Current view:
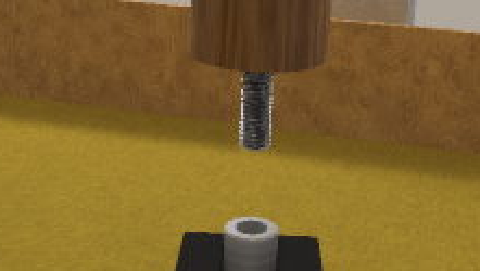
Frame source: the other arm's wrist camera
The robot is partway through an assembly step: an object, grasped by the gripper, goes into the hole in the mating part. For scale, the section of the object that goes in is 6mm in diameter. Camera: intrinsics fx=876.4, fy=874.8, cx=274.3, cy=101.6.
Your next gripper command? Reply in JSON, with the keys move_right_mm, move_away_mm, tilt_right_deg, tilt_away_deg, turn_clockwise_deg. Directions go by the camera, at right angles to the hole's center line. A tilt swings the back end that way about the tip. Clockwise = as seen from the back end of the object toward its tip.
{"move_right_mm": 0.1, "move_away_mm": -0.1, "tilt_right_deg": 0, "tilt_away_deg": 0, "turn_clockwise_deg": 0}
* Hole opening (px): [251, 227]
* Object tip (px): [254, 146]
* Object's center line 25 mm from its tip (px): [260, 20]
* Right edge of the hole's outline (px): [267, 228]
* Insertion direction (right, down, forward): [-0.05, 0.95, 0.31]
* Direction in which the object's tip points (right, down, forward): [-0.05, 0.95, 0.31]
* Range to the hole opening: 17.7 cm
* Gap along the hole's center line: 17.3 mm
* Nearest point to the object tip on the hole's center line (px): [255, 146]
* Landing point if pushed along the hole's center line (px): [251, 227]
